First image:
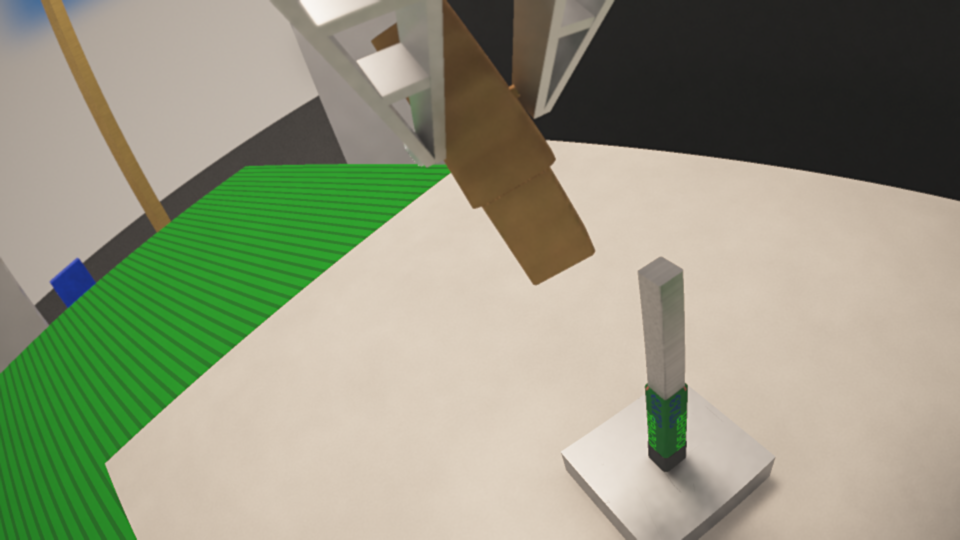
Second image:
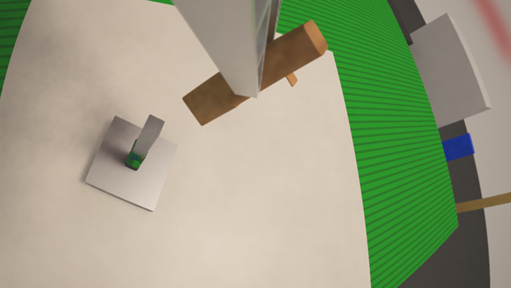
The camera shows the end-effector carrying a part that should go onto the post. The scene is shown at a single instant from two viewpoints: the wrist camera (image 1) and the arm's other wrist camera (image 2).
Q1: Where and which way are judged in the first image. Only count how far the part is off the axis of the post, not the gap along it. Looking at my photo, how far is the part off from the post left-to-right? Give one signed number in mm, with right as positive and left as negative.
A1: -18 mm
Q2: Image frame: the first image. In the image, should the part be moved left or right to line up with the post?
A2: Right
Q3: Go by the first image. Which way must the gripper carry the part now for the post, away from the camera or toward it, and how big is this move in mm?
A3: Toward the camera, 3 mm.
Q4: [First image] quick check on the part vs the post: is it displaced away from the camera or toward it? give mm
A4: away from the camera, 3 mm
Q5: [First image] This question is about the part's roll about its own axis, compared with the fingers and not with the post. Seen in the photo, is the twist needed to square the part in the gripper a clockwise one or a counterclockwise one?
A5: It's a counterclockwise twist.
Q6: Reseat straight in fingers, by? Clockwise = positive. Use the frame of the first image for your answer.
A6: -27°
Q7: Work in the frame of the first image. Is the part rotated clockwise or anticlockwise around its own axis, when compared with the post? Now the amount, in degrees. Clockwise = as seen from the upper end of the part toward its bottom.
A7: clockwise, 25°
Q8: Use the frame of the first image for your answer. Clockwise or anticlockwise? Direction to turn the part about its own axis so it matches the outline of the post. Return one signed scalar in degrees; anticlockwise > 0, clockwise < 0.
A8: 25
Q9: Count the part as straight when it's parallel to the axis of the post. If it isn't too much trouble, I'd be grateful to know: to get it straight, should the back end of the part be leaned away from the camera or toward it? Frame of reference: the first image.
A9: Toward
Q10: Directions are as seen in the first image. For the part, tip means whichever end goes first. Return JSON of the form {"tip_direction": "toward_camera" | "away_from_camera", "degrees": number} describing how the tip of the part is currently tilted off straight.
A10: {"tip_direction": "toward_camera", "degrees": 7}
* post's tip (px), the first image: x=660, y=270
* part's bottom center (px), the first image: x=561, y=255
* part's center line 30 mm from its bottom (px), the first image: x=473, y=116
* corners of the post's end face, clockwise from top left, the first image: x=636, y=271, x=660, y=255, x=684, y=269, x=659, y=286
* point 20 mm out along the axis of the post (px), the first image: x=650, y=174
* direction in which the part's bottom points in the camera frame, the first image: [0.53, 0.76, 0.37]
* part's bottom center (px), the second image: x=200, y=105
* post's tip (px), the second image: x=154, y=125
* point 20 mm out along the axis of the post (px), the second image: x=167, y=102
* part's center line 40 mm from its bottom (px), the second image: x=288, y=52
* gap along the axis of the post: 0.5 cm
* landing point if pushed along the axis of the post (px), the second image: x=196, y=110
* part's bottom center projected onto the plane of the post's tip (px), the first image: x=565, y=275
